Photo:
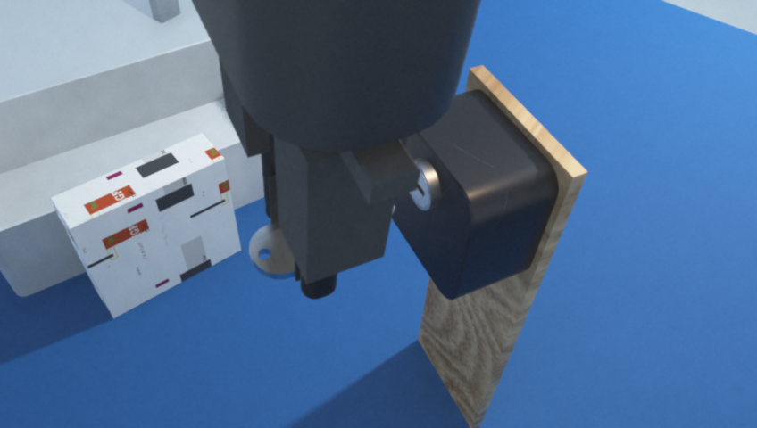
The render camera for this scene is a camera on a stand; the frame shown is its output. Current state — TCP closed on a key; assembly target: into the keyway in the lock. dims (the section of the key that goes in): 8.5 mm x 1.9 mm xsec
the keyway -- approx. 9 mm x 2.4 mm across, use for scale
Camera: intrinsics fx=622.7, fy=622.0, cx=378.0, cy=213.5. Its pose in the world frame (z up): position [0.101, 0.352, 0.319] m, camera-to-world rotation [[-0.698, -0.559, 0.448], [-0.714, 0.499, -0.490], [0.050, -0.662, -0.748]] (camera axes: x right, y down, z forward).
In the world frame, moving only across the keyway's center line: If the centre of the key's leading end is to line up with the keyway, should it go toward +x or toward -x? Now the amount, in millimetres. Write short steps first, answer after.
Move toward the bottom of the picture ≈ -3.5 mm, along [-0.74, 0.24, -0.62]
Move further from the camera ≈ 1.7 mm, along [0.59, -0.19, -0.78]
x: -3.5 × -0.74 + 1.7 × 0.59 = 3.6 mm
So: +x, 3.6 mm
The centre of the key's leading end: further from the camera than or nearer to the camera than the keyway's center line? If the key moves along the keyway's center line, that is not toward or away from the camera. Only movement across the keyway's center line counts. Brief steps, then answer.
Tip at x=392, y=205, keyway at x=417, y=185
Gap along the axis ≈ 11.1 mm
Pushed straight in, it lands at x=423, y=195
Its miss has a component of 2.1 px nearer to the camera
Scale that way ≈ 1.21 px/mm
Offset = 2.1 / 1.21 = 1.7 mm
So: Nearer
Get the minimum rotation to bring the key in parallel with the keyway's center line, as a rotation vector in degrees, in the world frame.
[0, 0, -4]
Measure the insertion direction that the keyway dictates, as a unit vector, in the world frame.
[-0.31, -0.95, 0.00]
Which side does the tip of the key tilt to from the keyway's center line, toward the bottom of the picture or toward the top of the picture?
Up
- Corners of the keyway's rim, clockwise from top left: x=411, y=174, x=424, y=192, x=424, y=197, x=411, y=179
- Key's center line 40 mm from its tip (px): x=278, y=251
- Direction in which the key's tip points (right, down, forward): [0.86, -0.35, 0.37]
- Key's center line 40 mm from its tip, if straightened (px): x=274, y=244
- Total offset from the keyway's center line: 3.8 mm
